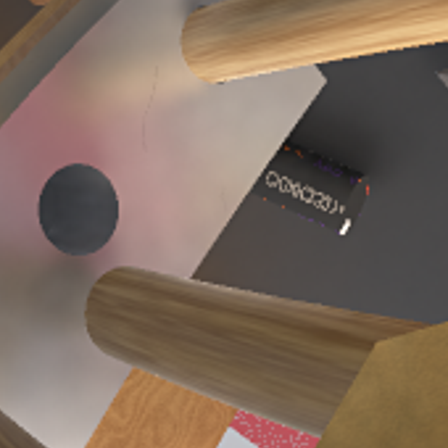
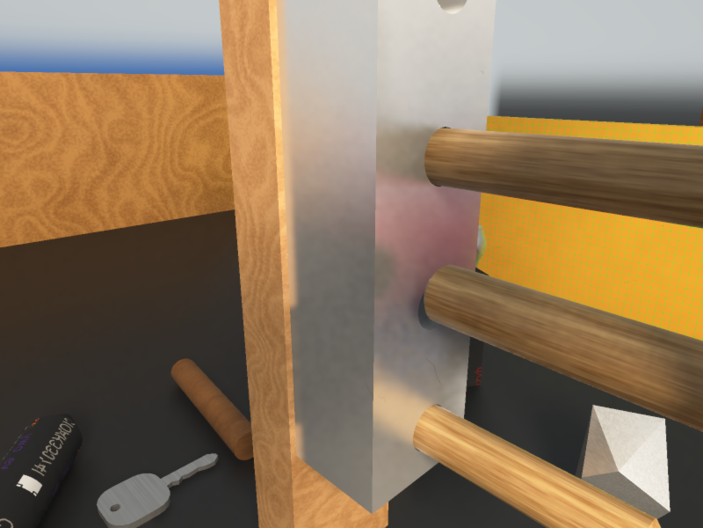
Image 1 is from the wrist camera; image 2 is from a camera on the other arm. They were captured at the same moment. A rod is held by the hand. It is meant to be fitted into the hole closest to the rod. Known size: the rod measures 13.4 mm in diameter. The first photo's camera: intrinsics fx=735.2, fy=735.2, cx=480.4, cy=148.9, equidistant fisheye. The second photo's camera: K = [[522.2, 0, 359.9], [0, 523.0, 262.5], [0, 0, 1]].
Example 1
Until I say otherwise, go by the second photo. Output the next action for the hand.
Tilt the rod's tail end 2 degrees farther from the camera, pivoting on its tip. Move the rod 3.3 mm down in the image and 14.2 mm farther from the camera. Then push it straight in.
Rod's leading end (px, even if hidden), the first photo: [120, 311]
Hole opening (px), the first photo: [79, 209]
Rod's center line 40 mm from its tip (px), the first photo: [306, 366]
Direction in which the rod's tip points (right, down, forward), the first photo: [-0.83, 0.01, 0.55]
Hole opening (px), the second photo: [435, 304]
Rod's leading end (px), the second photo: [438, 291]
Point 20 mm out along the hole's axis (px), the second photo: [503, 328]
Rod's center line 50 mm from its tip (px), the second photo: [679, 377]
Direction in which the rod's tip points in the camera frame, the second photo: [-0.67, -0.24, 0.70]
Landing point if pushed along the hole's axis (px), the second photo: [408, 281]
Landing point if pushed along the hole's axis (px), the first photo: [95, 303]

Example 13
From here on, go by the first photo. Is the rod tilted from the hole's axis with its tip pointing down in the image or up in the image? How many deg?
Up, 1 degree

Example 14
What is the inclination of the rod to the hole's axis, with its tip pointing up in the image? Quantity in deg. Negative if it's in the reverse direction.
1
